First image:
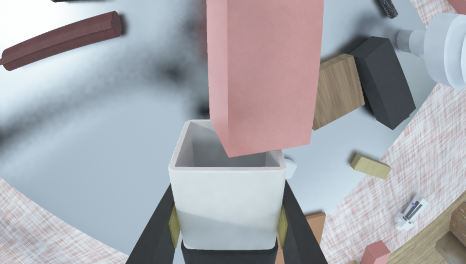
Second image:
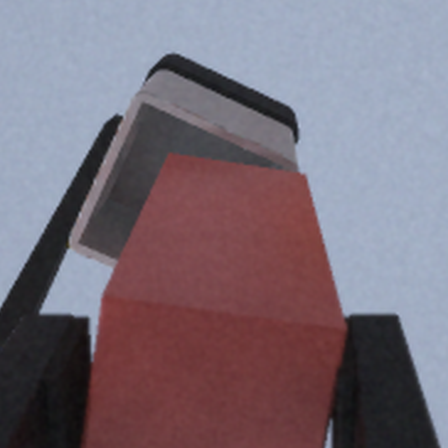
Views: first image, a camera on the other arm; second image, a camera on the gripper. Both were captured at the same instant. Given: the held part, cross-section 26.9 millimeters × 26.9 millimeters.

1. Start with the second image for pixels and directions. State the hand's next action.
Twist the held part 16.2° clockwise, as seen from its rear end. Move the held part 9.5 mm left and 1.7 mm to the near side. Then push it straight in.

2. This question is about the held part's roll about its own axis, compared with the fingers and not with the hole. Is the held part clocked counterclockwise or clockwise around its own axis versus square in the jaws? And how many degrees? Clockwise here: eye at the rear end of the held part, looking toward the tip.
clockwise, 9.3°
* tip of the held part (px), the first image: (256, 132)
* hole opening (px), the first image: (228, 140)
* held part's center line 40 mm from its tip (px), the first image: (259, 11)
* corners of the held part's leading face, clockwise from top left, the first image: (211, 122), (274, 114), (307, 144), (229, 157)
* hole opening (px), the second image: (183, 206)
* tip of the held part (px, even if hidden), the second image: (227, 228)
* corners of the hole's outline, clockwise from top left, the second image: (142, 101), (289, 169), (222, 306), (77, 243)
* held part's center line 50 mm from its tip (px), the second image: (218, 318)
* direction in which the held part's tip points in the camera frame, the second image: [-0.06, -0.19, 0.98]
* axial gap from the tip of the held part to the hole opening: 3.0 mm
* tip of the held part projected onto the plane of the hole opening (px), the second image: (227, 224)
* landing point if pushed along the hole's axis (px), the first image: (255, 140)

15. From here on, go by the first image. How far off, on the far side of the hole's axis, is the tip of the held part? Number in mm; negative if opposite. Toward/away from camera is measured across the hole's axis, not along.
0.6
